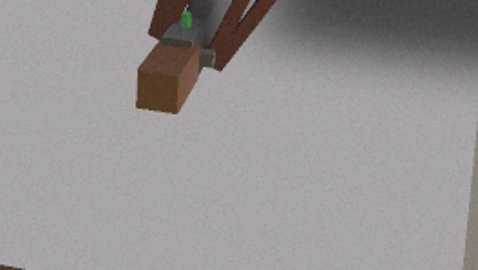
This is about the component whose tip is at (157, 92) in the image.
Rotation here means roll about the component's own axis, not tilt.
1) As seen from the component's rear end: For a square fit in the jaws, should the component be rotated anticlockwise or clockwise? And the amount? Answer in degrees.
anticlockwise, 22°

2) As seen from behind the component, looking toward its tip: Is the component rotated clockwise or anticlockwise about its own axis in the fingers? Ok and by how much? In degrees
clockwise, 22°
